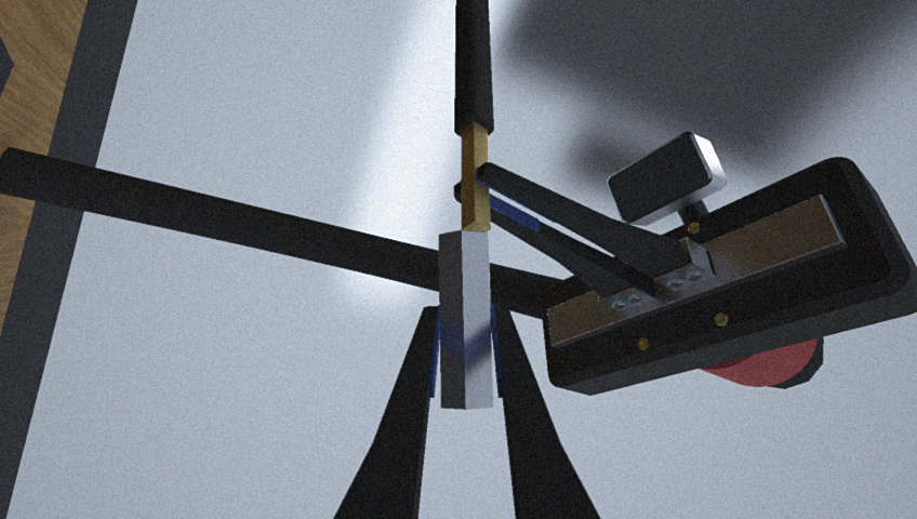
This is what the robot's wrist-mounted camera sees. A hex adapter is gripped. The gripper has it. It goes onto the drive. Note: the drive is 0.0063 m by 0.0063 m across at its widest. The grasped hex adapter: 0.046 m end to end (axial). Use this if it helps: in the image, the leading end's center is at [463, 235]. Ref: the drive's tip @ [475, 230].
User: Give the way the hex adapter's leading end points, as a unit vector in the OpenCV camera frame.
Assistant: [-0.02, -0.98, 0.18]
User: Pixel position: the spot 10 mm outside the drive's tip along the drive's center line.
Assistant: [476, 259]
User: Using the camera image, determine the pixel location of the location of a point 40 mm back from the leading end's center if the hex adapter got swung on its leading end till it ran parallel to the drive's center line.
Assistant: [464, 377]
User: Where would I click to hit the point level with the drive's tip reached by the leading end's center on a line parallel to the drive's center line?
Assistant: [463, 223]
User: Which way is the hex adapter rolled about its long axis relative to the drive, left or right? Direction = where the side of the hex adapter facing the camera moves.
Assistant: left
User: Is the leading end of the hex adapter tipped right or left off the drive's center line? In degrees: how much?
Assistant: left, 1 degree
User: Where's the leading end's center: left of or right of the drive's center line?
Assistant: left
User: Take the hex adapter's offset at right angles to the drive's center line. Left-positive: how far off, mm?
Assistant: 3 mm
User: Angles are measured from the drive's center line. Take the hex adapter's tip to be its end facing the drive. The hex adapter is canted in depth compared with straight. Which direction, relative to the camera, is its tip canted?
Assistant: Toward the camera
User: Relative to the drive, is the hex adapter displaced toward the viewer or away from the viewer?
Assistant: Toward the viewer
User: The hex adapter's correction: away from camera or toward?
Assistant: Away from the camera.
